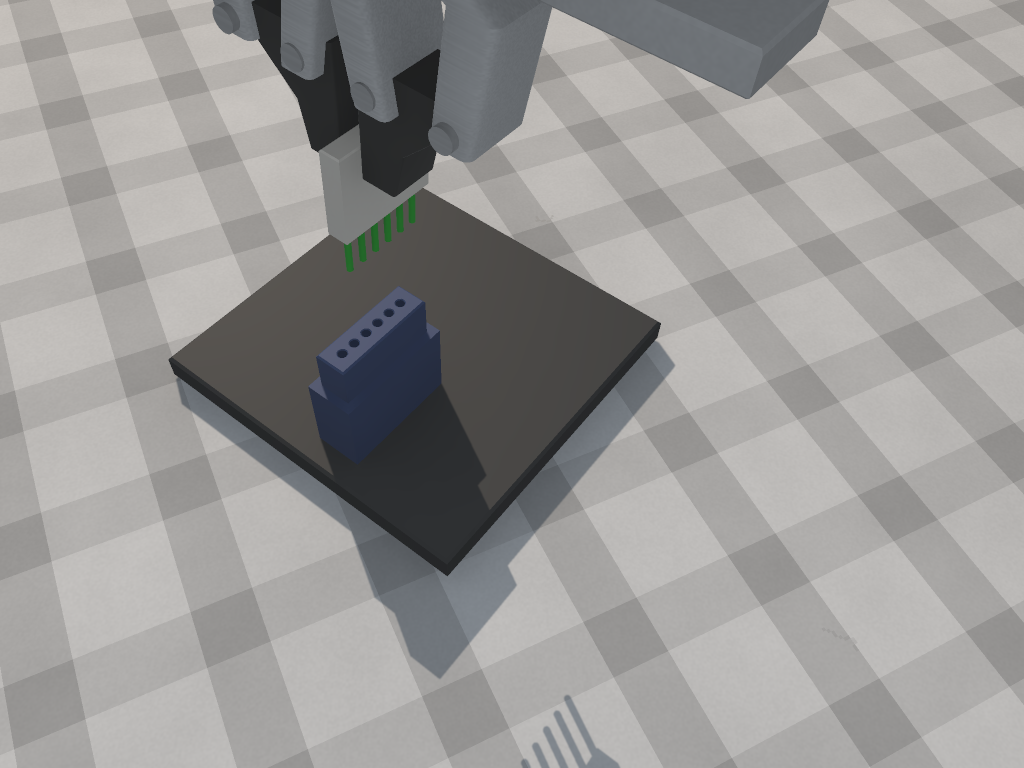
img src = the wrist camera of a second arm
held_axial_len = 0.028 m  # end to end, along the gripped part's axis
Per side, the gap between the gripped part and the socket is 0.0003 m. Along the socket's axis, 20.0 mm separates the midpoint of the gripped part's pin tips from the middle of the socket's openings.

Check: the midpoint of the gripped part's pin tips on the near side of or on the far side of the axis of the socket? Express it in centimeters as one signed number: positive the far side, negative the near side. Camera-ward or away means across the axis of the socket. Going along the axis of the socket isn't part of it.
0.34

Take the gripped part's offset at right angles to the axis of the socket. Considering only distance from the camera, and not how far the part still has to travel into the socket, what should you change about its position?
Move it closer to the camera

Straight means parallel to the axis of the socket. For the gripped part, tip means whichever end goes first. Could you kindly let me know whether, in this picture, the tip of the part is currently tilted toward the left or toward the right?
The tip is tilted toward the left.
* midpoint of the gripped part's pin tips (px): (381, 244)
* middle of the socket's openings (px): (371, 327)
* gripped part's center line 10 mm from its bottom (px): (379, 204)
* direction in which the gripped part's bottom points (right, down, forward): [-0.07, 0.60, 0.79]
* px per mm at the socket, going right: 4.9
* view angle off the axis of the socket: 40°
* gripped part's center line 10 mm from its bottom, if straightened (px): (377, 205)
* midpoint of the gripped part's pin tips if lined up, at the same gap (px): (363, 259)
